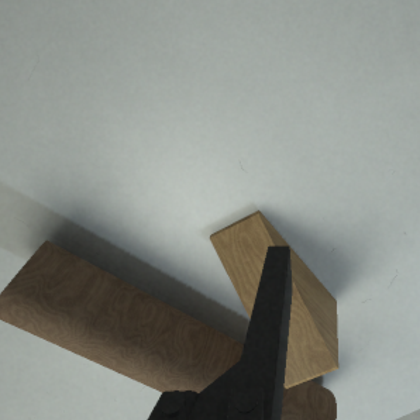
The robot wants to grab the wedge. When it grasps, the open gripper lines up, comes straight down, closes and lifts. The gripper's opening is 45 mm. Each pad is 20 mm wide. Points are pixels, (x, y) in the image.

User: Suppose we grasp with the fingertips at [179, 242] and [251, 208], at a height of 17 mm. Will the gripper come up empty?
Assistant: Yes.
